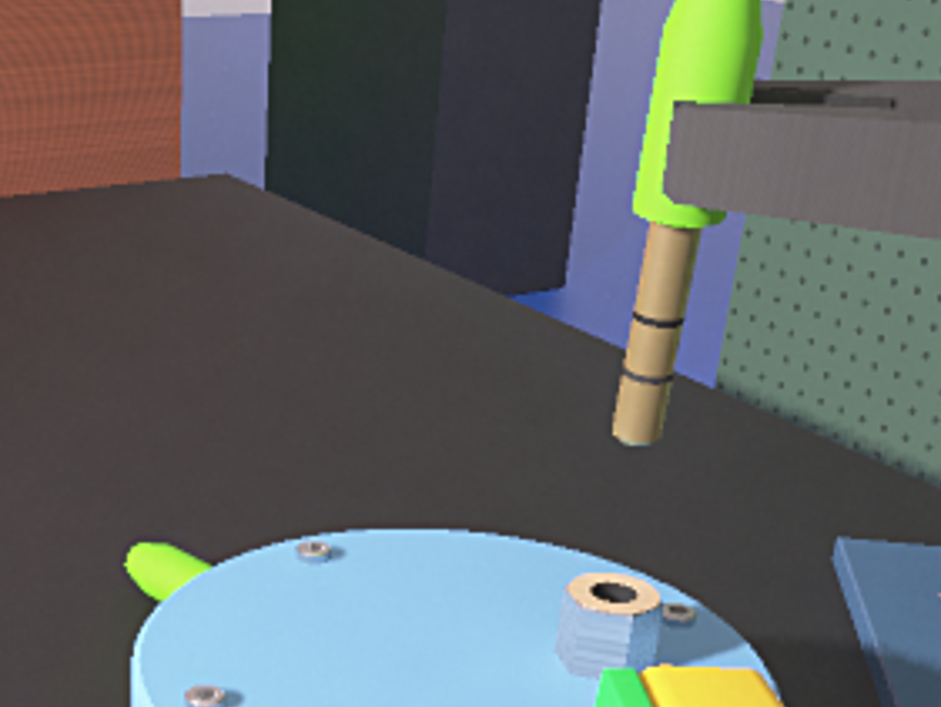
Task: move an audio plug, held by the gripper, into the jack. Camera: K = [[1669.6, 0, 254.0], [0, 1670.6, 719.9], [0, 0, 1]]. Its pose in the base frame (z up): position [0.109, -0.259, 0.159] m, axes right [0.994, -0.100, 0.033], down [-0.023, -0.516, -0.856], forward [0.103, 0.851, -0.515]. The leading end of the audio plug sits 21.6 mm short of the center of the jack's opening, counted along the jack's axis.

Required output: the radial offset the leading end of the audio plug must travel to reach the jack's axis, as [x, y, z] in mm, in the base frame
[-0.3, -2.0, 0.0]
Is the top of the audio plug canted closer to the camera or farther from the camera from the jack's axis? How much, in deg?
closer, 3 degrees
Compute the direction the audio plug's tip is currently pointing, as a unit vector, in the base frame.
[-0.01, 0.05, -1.00]
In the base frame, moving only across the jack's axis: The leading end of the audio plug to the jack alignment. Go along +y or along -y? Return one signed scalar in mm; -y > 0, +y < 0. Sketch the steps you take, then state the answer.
Move right ≈ 0.4 mm, along [0.94, -0.34, 0.00]
Move farther from the camera ≈ -2.0 mm, along [0.34, 0.94, 0.00]
y: 0.4 × -0.34 + -2.0 × 0.94 = -2.0 mm
Final answer: 2.0
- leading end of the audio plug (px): [635, 439]
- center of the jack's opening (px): [613, 592]
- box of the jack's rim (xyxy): [589, 582, 638, 603]
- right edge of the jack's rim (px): [638, 596]
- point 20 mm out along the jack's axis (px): [635, 456]
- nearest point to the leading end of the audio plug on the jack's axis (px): [637, 445]
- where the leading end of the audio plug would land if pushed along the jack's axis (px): [611, 586]
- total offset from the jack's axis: 2.1 mm
